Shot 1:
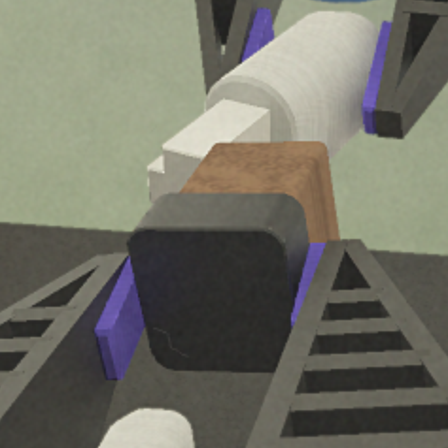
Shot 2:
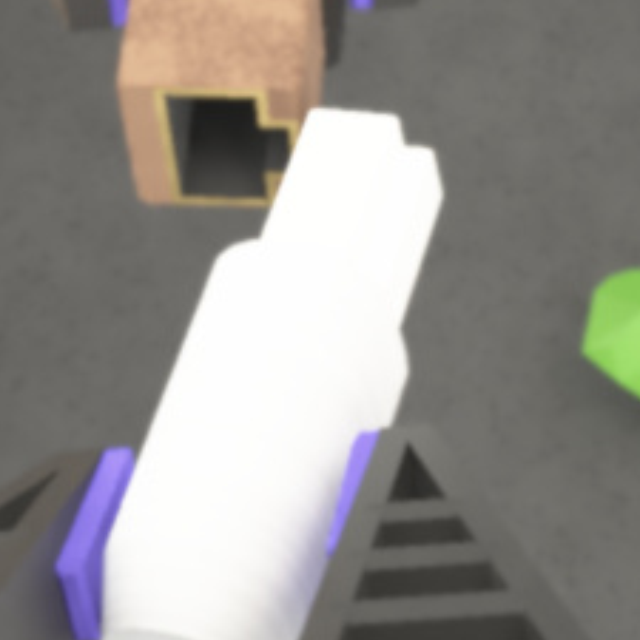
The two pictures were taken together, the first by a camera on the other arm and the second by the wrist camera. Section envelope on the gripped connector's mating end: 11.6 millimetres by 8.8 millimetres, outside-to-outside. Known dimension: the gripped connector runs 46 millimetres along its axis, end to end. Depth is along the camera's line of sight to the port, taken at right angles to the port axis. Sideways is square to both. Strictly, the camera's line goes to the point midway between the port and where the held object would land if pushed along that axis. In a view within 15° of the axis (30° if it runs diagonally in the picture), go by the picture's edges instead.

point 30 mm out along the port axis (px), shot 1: [337, 95]
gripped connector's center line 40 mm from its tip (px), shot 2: [210, 608]
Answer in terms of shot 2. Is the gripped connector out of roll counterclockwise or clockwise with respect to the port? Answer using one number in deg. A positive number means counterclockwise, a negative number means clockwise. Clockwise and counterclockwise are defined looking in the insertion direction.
9
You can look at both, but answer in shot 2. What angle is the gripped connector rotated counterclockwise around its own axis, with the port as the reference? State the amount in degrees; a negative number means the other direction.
9
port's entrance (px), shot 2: [217, 148]
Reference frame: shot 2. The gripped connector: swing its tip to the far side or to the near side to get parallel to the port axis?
far side
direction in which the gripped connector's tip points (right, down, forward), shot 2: [0.23, -0.83, 0.51]
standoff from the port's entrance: 1 mm
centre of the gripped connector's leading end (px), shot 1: [187, 195]
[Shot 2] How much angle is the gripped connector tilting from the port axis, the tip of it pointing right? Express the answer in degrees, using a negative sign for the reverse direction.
13
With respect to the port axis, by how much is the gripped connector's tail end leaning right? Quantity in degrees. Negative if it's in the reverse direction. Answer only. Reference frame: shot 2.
-13
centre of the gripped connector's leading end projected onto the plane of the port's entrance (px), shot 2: [369, 154]
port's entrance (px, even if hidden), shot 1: [277, 196]
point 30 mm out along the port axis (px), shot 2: [181, 477]
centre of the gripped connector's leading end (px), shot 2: [368, 164]
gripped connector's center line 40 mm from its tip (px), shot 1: [334, 72]
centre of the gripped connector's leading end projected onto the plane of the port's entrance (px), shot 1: [184, 199]
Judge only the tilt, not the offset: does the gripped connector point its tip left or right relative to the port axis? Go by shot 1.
left
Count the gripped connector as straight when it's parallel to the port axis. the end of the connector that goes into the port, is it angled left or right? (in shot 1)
left
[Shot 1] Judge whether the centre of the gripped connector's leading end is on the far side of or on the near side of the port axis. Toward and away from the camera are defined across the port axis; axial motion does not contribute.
far side
